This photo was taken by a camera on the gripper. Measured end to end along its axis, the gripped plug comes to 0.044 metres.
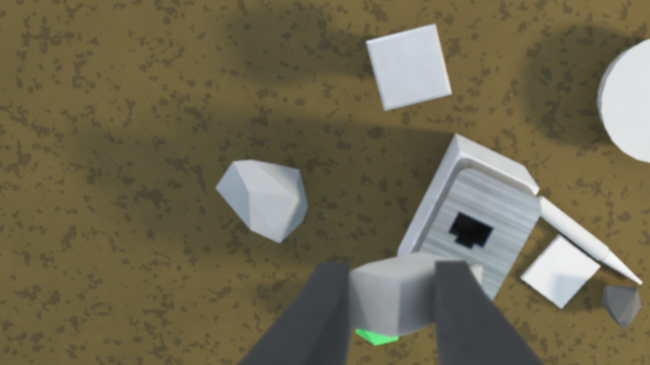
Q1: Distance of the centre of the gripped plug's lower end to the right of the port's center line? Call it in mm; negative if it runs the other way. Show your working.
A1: Tip at (463, 273), port at (471, 230)
Gap along the axis ≈ 35.6 mm
Pushed straight in, it lands at (457, 232)
Its miss has a component of 13.9 px to the left
Scale that way ≈ 3.01 px/mm
Offset = 13.9 / 3.01 = 4.6 mm
Final answer: -4.6
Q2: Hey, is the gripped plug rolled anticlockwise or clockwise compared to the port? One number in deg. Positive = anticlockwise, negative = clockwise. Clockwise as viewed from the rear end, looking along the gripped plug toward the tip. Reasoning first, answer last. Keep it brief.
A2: Across its tip, its midline runs from (461, 289) to (464, 258)
Matched to the port, that would run from (456, 286) to (470, 260)
So it's rolled about 24° anticlockwise
Final answer: 24
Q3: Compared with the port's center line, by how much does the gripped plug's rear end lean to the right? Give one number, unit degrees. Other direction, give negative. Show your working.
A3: Tip at (463, 273)
30 mm back along its center line: (405, 292)
If it were straight, that would be at (469, 323)
The difference has a component of 58.4 px to the left
At about 4.28 px/mm, that's 58.4 / 4.28 = 13.6 mm
Its rear end leans asin(13.6 / 30) = 27° that way, so its tip points to the right
Final answer: -27
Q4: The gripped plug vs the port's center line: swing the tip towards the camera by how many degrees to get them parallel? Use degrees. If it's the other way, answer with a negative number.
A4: 18
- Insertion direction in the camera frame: [0.00, -0.27, 0.96]
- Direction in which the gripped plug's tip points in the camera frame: [0.50, -0.05, 0.87]
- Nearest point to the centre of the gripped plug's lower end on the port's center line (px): (479, 270)
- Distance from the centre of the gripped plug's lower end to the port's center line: 4.6 mm
